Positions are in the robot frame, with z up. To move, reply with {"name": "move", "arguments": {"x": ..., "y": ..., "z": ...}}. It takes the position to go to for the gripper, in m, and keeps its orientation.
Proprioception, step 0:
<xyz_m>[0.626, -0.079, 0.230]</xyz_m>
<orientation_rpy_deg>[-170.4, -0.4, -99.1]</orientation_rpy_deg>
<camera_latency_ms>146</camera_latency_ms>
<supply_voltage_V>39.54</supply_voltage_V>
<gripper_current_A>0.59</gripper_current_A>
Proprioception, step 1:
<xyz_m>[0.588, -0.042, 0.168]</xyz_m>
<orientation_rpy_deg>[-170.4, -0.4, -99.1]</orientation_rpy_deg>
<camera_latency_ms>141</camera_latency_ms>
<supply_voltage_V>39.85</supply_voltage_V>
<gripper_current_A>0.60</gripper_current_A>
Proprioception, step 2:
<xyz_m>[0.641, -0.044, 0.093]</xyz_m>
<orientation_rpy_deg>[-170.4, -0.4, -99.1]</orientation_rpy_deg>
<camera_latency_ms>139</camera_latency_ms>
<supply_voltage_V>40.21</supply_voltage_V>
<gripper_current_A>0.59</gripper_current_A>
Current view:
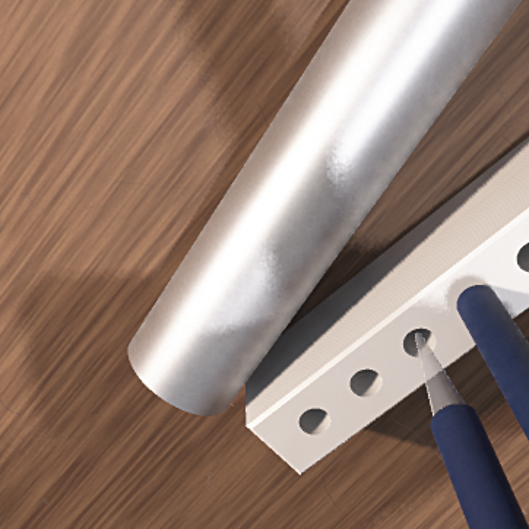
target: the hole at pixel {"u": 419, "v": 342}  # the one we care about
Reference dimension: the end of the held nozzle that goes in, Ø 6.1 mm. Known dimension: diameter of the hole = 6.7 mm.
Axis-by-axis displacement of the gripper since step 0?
[0.015, 0.035, -0.137]

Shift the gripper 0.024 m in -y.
{"name": "move", "arguments": {"x": 0.641, "y": -0.068, "z": 0.093}}

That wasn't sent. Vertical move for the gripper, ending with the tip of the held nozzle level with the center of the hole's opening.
{"name": "move", "arguments": {"x": 0.641, "y": -0.044, "z": 0.084}}
